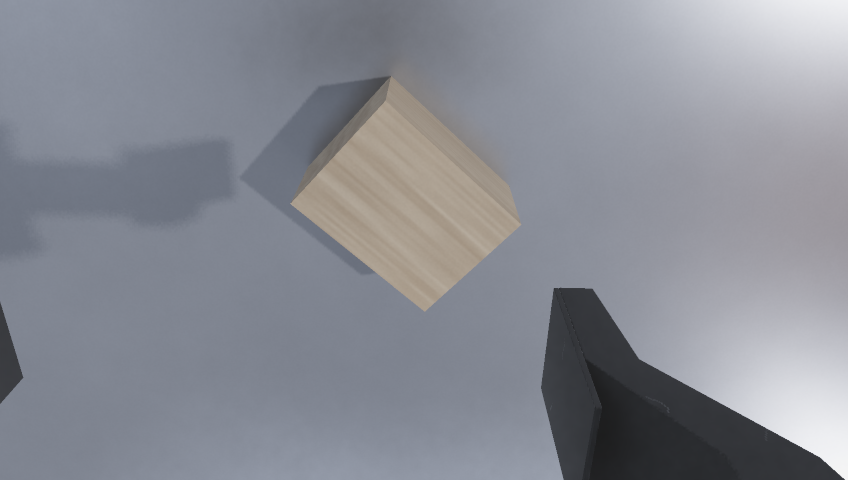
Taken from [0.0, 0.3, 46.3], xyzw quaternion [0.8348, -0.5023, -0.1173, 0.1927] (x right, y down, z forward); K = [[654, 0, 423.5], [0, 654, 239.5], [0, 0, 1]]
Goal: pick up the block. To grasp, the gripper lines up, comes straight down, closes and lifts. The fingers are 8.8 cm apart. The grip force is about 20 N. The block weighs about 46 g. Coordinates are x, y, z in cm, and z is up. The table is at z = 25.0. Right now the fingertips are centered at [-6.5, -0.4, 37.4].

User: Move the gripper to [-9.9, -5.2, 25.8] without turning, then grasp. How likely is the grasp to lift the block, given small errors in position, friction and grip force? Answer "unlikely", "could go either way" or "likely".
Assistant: unlikely

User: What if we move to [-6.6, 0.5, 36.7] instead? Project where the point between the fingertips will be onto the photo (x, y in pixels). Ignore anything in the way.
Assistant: [232, 295]

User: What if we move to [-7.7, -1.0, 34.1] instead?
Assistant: [314, 300]

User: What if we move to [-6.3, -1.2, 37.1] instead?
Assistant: [327, 333]
